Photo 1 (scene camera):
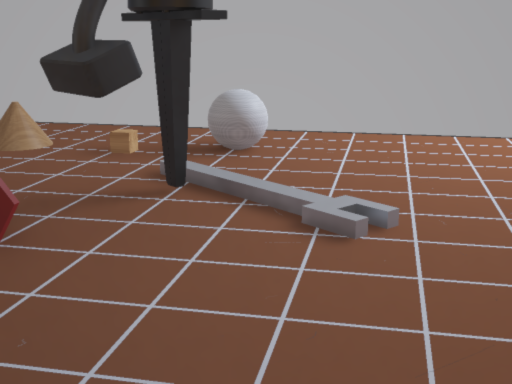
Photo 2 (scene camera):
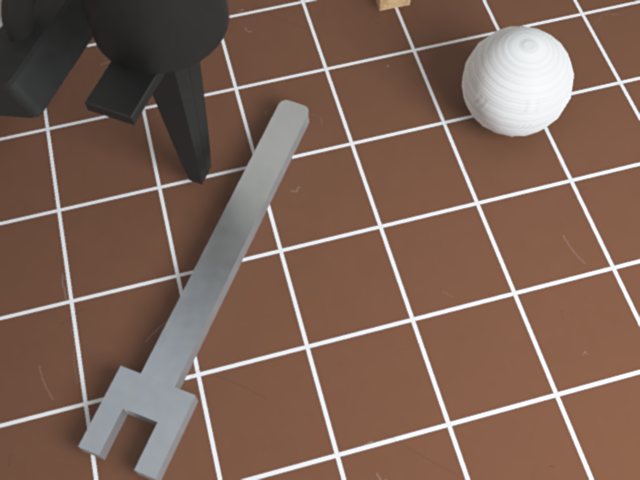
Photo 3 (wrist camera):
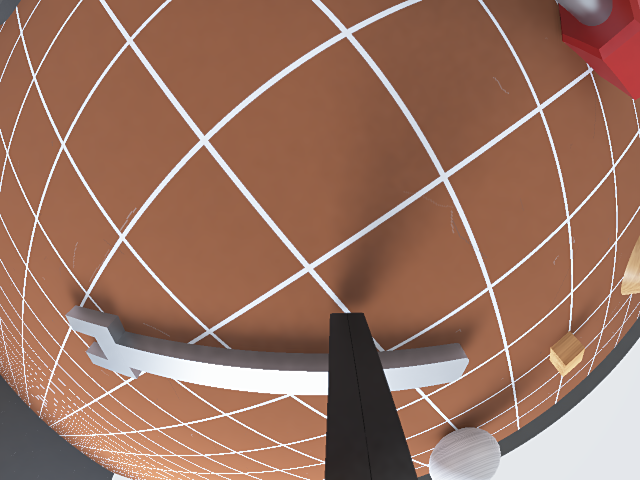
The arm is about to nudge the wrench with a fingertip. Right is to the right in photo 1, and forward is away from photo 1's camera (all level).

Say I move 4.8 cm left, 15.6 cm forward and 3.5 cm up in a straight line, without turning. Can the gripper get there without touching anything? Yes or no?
Yes
